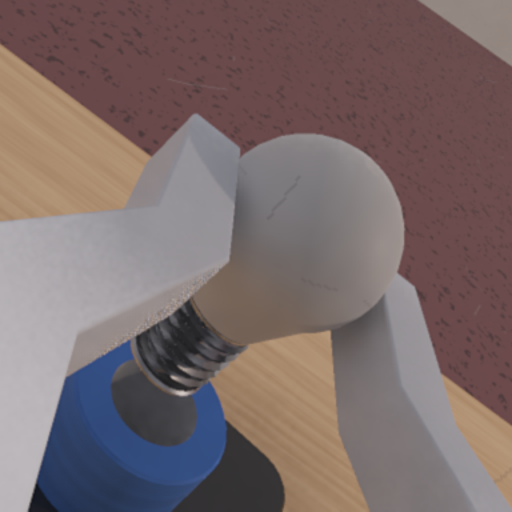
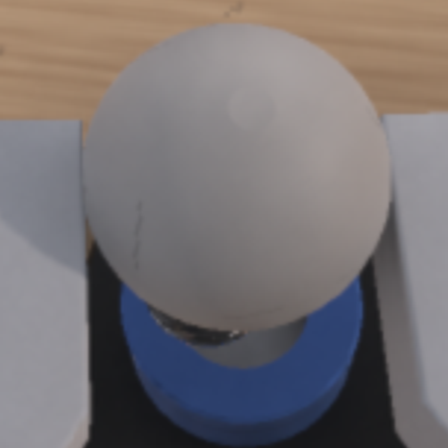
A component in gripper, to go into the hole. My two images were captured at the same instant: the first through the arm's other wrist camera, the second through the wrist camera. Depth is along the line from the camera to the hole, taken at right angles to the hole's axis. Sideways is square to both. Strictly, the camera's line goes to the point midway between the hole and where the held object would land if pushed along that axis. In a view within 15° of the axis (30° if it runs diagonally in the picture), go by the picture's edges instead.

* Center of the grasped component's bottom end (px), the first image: (165, 358)
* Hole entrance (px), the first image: (155, 400)
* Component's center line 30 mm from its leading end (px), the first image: (327, 211)
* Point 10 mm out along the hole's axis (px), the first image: (196, 356)
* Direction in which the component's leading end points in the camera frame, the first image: [-0.68, 0.66, 0.32]
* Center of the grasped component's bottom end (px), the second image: (204, 287)
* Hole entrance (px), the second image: (240, 300)
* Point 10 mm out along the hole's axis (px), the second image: (240, 271)
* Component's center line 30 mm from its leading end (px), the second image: (239, 154)
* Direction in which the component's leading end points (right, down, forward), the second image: [-0.01, 0.49, 0.87]
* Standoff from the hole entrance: 8.0 mm
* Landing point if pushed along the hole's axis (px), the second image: (206, 310)
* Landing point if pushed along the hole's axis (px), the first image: (132, 394)
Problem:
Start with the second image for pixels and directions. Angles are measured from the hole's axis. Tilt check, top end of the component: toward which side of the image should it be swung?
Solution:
Left
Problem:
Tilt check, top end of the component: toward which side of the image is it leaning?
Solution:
Right
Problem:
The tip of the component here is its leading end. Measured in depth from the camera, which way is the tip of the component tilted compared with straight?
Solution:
Toward the camera
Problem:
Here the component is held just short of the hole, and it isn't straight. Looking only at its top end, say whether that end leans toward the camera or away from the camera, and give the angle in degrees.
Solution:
Away from the camera, 3°
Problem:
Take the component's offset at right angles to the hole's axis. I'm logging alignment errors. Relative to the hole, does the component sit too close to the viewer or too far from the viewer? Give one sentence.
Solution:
It sits too close to the viewer.
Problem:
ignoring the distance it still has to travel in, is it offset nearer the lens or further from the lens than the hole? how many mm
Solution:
nearer the lens, 0.9 mm
